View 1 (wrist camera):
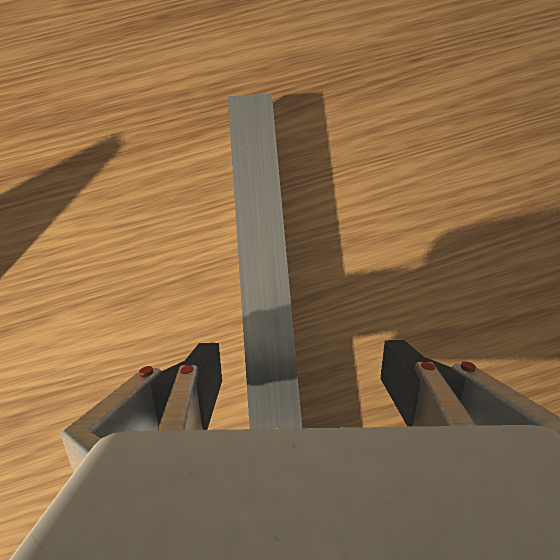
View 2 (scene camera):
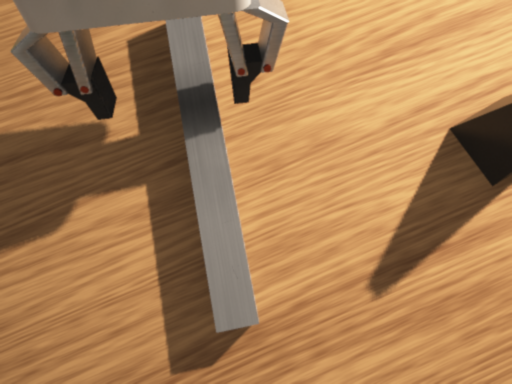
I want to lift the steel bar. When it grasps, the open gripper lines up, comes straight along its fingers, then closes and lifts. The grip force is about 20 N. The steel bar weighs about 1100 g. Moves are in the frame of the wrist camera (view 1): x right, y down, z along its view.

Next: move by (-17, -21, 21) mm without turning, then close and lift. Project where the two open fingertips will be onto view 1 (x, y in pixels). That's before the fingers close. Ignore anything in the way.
(197, 312) and (335, 310)

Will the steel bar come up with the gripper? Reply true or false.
true

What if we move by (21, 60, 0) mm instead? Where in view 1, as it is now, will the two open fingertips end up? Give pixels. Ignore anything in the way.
(264, 489) and (425, 487)

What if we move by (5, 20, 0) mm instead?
(231, 404) and (393, 402)

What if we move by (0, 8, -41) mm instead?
(191, 428) and (432, 424)
